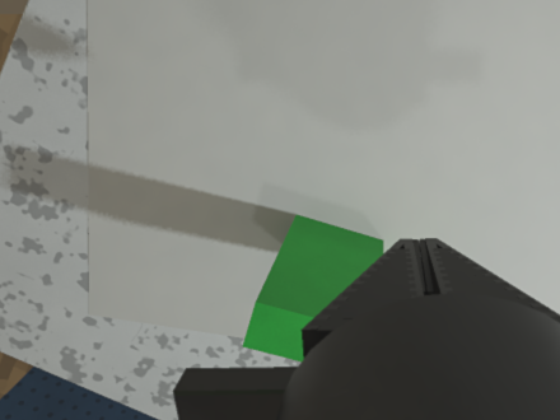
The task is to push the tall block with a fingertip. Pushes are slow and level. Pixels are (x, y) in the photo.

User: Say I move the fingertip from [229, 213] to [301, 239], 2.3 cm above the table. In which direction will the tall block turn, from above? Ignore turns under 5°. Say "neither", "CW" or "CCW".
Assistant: CW
